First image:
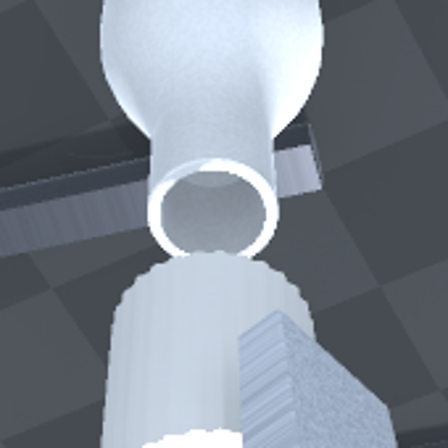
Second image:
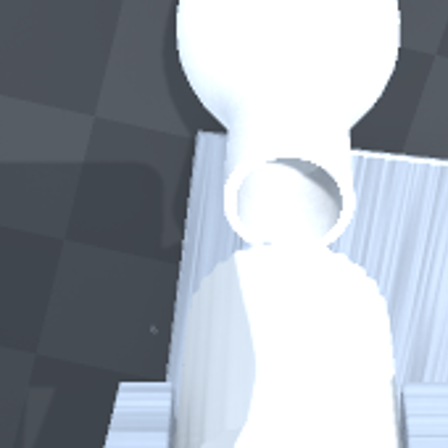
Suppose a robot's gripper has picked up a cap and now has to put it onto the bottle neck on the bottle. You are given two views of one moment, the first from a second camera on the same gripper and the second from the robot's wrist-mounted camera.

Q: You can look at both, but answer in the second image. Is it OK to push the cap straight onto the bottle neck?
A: Yes. It's lined up and straight, so slide it straight on.
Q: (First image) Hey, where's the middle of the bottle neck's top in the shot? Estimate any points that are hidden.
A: [212, 215]
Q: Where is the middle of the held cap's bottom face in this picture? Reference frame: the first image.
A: [212, 333]
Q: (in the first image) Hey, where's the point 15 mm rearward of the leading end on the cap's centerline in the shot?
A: [213, 440]
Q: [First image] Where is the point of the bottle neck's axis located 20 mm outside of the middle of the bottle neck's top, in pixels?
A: [213, 327]
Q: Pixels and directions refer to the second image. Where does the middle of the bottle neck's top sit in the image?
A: [288, 203]
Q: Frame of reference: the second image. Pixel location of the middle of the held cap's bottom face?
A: [288, 324]
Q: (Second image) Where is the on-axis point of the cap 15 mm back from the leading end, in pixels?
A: [288, 430]
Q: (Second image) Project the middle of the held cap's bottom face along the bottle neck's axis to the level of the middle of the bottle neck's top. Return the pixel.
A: [287, 205]
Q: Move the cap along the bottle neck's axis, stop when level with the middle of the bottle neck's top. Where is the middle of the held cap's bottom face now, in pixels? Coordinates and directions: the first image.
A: [211, 212]
